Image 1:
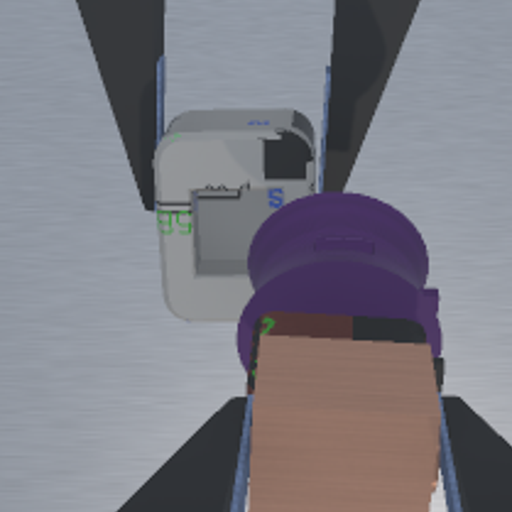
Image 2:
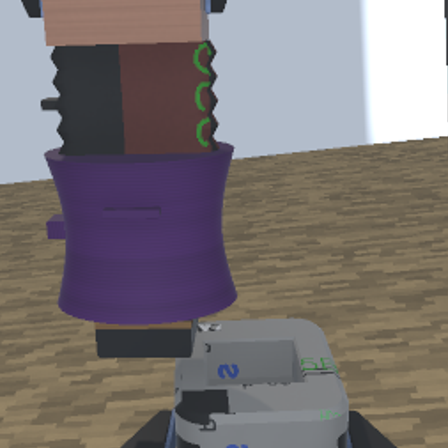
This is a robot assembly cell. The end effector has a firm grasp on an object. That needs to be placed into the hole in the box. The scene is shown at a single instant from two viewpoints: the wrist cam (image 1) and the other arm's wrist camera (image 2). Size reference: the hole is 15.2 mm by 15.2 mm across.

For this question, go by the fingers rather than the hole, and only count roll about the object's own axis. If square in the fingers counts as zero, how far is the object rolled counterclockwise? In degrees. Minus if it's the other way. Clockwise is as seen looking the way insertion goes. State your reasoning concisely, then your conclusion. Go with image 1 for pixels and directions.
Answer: Across its tip, its midline runs from [295, 242] to [380, 247]
Square in the fingers, that would run from [295, 245] to [380, 244]
So it's rolled about 5° clockwise
So: -5

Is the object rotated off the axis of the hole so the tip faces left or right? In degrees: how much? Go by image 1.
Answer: Left, 1 deg

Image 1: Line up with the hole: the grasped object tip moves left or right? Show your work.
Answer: Tip at [337, 245], hole at [238, 233]
Gap along the axis ≈ 3.7 mm
Pushed straight in, it lands at [337, 237]
Its miss has a component of 99.3 px right
Scale that way ≈ 5.97 px/mm
Offset = 99.3 / 5.97 = 16.6 mm
So: Left

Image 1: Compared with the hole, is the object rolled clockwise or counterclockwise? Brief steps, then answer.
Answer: Across its tip, its midline runs from [295, 242] to [380, 247]
Matched to the hole, that would run from [295, 245] to [380, 244]
So it's rolled about 5° clockwise
So: Clockwise

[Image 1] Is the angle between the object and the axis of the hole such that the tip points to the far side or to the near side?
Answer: Near side

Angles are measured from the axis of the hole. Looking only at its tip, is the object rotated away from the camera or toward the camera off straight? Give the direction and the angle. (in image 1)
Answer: Toward the camera, 5°

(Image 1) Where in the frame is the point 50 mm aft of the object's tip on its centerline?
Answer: [340, 420]

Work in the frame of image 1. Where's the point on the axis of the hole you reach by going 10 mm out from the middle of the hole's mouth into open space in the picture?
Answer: [233, 255]

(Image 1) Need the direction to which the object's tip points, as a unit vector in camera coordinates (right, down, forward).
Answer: [0.02, -0.42, 0.91]

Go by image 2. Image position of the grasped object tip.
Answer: [150, 341]

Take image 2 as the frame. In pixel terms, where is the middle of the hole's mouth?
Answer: [252, 359]

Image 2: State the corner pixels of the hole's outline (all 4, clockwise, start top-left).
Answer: [205, 340], [293, 337], [305, 380], [208, 384]

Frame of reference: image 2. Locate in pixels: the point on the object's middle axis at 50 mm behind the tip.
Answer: [132, 17]

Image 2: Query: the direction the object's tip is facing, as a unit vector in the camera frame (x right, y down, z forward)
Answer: [0.03, 0.95, 0.32]

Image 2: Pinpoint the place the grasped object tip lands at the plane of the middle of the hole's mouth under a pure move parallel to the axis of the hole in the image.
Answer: [151, 361]

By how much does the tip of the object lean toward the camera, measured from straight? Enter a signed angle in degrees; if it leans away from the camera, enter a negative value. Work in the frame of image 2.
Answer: 5°

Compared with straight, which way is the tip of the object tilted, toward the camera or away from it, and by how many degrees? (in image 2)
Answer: Toward the camera, 5°
